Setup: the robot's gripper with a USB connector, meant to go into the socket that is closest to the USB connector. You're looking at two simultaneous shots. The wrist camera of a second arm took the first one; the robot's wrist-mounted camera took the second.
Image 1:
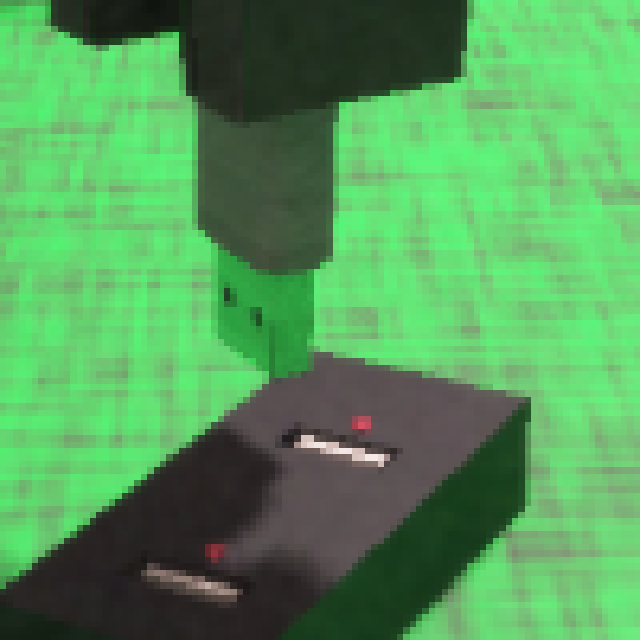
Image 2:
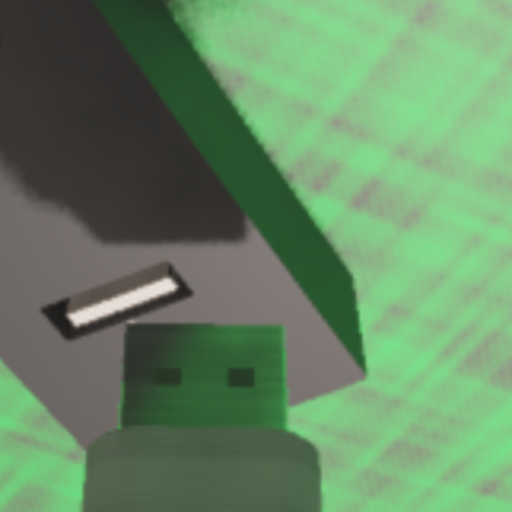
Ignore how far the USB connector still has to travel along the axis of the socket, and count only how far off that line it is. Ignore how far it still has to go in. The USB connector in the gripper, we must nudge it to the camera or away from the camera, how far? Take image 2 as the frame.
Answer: Away from the camera, 5 mm.
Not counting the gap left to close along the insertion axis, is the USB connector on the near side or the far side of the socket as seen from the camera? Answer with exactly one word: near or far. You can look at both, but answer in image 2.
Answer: near
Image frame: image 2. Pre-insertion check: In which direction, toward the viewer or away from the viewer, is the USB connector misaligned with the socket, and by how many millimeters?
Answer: Toward the viewer, 5 mm
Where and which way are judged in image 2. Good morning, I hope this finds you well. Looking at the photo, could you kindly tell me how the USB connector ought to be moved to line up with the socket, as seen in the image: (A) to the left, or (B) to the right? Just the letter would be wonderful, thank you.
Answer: A
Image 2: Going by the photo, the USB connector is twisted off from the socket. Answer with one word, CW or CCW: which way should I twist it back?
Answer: CCW
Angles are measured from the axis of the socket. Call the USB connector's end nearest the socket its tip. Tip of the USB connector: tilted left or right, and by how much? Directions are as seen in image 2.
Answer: Right by 1.8°
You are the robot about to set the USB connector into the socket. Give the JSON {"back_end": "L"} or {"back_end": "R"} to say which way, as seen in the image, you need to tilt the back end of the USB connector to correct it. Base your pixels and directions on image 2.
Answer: {"back_end": "R"}
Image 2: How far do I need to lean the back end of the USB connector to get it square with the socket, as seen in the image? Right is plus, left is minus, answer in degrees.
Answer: 1.8°
